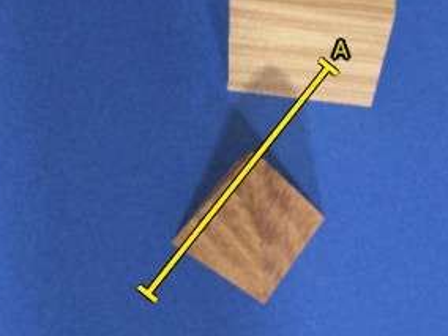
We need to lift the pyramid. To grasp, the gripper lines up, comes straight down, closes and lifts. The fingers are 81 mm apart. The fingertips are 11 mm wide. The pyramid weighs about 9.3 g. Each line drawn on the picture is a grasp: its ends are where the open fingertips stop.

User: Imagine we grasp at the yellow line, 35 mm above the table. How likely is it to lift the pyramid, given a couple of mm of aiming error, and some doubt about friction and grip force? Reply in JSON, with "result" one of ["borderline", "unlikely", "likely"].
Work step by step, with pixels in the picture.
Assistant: Open fingertips: [147, 293] and [328, 66]
Way in: clear.
The fingers overlap it by 5 mm from their tips.
Width at the pads: 5 mm
Once gripped, the pads press on it about 20° from head-on.
Weight: about 9.3 g
Center of mass: [250, 212], 0 mm horizontally from the middle of where it's gripped
The pads can hold that.
Answer: {"result": "likely"}
